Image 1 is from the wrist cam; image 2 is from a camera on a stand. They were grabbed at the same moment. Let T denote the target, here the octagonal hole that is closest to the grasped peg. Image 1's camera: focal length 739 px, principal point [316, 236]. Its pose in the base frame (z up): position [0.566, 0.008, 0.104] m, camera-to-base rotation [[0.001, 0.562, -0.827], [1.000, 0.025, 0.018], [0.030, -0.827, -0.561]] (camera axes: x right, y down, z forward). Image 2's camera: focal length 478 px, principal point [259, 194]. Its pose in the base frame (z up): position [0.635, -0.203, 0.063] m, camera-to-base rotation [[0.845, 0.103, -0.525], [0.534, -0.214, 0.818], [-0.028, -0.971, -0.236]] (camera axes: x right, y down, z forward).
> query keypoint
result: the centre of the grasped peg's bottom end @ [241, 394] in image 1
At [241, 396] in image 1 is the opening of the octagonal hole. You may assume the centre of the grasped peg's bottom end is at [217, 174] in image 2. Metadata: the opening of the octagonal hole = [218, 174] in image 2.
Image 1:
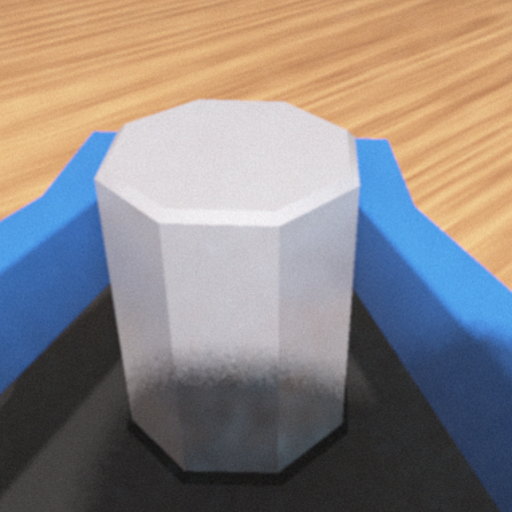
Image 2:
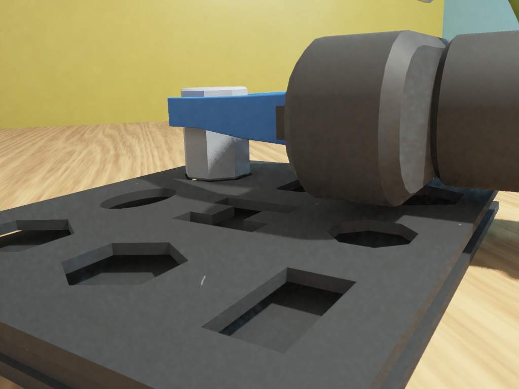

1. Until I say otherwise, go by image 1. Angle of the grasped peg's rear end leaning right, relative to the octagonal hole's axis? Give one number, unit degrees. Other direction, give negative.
0.1
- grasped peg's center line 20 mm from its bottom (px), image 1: [237, 301]
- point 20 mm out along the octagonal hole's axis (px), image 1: [238, 303]
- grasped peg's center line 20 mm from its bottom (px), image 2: [215, 137]
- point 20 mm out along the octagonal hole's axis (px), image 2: [216, 137]
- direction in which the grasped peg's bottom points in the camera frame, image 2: [0.03, 0.97, 0.23]
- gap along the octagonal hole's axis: 0 mm
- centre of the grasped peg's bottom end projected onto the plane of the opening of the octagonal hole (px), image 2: [217, 174]
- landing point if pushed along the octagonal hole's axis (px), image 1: [241, 395]
